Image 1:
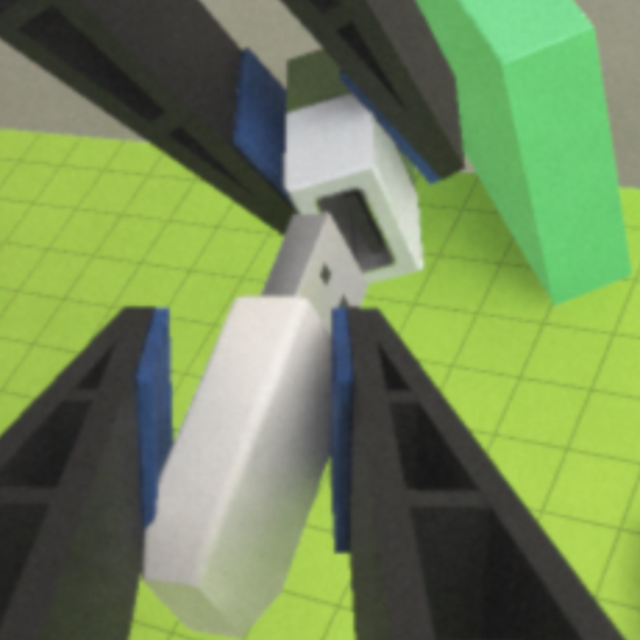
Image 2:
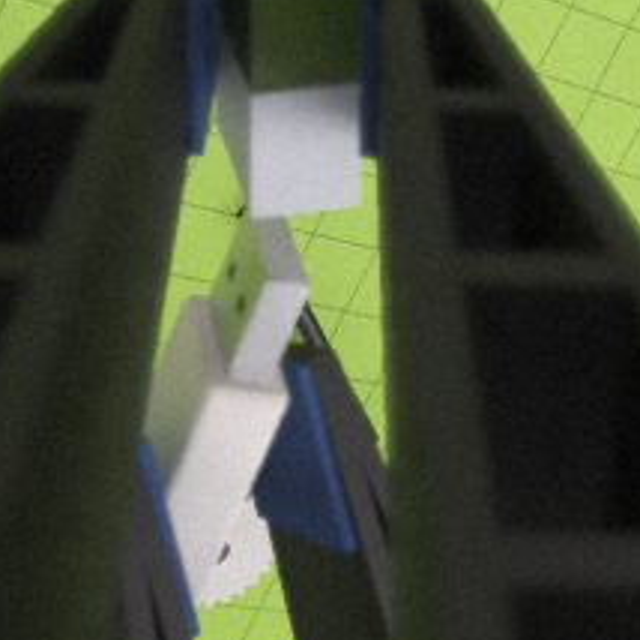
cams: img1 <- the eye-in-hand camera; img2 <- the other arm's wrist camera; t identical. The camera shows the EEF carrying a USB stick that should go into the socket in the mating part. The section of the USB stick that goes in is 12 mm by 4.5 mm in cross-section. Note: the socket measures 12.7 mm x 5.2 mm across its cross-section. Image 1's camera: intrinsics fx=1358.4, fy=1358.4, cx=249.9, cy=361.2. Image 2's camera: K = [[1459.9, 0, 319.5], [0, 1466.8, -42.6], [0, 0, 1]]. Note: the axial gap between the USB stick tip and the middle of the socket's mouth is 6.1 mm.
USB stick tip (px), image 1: [331, 249]
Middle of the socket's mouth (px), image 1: [356, 232]
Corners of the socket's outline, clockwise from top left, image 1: [315, 199], [359, 187], [395, 263], [353, 274]
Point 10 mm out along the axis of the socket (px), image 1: [359, 297]
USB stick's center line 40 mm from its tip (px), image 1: [205, 576]
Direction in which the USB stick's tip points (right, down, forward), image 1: [0.33, -0.81, 0.49]
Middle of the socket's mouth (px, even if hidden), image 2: [284, 163]
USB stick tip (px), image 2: [278, 243]
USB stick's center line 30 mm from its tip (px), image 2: [177, 483]
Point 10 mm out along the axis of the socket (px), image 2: [282, 249]
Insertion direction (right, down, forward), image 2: [0.02, -0.91, -0.41]
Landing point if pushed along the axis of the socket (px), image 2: [278, 189]
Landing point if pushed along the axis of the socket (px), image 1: [331, 210]
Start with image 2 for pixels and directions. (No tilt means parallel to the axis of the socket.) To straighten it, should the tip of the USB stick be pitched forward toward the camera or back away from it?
The tip should be pitched forward toward the camera.
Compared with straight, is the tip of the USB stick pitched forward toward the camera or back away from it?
The tip is pitched back away from the camera.
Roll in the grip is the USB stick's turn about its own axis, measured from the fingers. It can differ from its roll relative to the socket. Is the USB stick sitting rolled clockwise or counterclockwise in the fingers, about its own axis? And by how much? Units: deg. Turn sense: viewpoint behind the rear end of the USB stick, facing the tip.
Counterclockwise, 24°
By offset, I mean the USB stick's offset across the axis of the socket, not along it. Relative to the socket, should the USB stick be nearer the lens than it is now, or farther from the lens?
Farther
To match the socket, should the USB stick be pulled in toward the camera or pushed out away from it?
Pushed out
